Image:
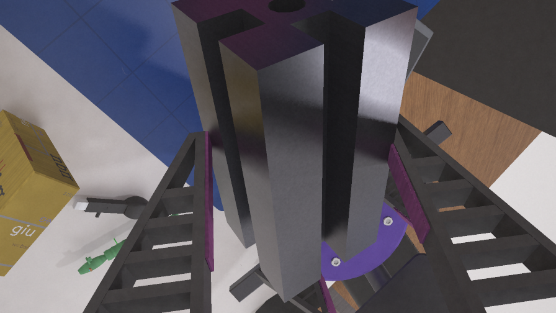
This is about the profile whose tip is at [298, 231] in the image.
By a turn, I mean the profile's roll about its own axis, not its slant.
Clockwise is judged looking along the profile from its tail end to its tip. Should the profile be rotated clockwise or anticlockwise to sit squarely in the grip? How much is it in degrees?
26.6° clockwise
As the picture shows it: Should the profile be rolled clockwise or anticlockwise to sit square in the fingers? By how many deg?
26.6° clockwise
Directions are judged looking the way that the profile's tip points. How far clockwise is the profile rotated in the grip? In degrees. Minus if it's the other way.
-26.6
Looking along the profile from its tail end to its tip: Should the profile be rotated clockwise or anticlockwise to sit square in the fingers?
clockwise
